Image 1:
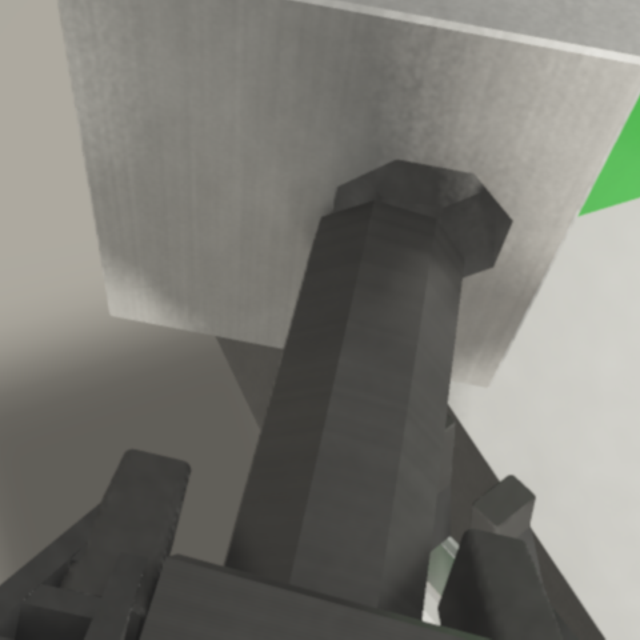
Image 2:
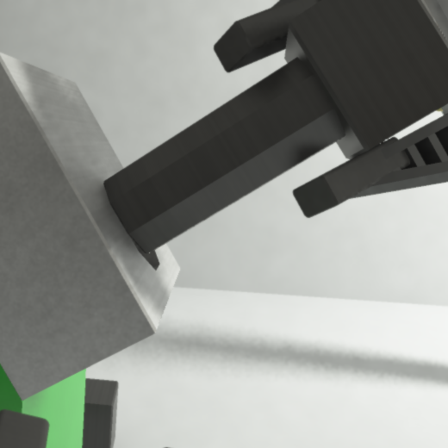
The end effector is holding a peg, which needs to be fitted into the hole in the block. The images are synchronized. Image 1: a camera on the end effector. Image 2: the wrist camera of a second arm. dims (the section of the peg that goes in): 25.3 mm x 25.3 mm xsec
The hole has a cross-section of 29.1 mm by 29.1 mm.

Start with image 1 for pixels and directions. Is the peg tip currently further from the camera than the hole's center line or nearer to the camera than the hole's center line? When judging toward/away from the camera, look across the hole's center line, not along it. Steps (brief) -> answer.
Image 1: tip at (385, 254), hole at (417, 228)
Image 2: tip at (127, 217), hole at (135, 227)
Let g be the gap along the axis, d the offset away from image 1's camera, and s the offset to the right in image 1
s ≈ -4.8 mm
In image 1 it looks 5.0 mm out along the axis: 0.74 g + 0.68 d + 0.02 s = 5.0
In image 2 it looks -0.7 mm out along the axis: 0.98 g - 0.18 d + 0.02 s = -0.7
Solving: g = 0.6 mm, d = 6.8 mm
So: Further

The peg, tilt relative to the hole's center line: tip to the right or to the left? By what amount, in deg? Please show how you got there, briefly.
Tip at (385, 254)
50 mm back along its center line: (331, 528)
If it were straight, that would be at (345, 531)
The difference has a component of 14.2 px to the left
At about 7.39 px/mm, that's 14.2 / 7.39 = 1.9 mm
Its tail end leans asin(1.9 / 50) = 2° that way, so its tip points to the right
So: Right, 2°
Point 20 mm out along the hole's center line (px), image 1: (405, 325)
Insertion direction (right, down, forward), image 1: [0.15, -0.76, 0.63]
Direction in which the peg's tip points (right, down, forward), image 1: [0.19, -0.75, 0.63]
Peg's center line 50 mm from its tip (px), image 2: (273, 127)
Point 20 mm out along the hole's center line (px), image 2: (191, 196)
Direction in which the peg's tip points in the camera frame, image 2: [-0.83, 0.50, 0.25]
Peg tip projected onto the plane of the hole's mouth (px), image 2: (125, 218)
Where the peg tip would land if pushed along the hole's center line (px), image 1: (385, 251)
